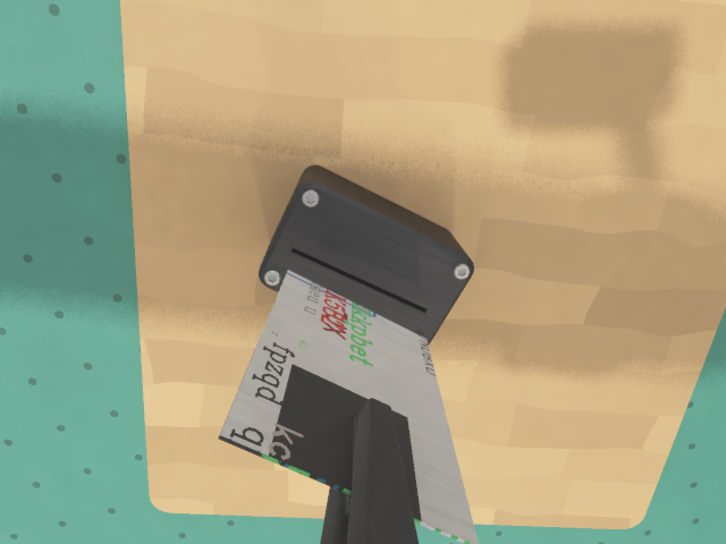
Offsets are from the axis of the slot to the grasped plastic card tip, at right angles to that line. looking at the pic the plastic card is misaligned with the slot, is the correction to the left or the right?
to the right

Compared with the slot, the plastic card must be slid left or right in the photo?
Right

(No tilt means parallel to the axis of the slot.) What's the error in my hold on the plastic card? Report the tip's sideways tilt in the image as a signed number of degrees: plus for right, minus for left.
2.8°

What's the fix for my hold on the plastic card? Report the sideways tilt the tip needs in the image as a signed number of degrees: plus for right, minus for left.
-2.8°

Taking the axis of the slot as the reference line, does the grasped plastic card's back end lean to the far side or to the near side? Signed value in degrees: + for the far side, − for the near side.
-1.0

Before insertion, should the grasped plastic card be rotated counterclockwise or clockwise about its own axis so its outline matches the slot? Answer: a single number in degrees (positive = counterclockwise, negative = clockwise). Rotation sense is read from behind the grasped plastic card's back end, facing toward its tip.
1.4

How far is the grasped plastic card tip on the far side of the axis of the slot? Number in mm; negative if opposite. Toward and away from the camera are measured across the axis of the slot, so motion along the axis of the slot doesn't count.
4.1

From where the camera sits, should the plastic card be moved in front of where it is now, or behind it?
in front

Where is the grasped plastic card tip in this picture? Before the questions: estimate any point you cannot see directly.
[358, 306]

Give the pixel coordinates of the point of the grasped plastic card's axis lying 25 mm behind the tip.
[357, 340]

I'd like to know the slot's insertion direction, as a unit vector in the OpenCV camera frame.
[-0.05, -0.35, 0.93]

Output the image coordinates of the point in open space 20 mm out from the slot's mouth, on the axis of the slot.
[363, 304]

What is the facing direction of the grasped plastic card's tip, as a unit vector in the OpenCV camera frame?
[0.00, -0.34, 0.94]

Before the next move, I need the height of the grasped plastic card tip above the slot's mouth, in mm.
11.7 mm

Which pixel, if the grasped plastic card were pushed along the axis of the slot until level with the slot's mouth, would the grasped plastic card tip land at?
[357, 292]
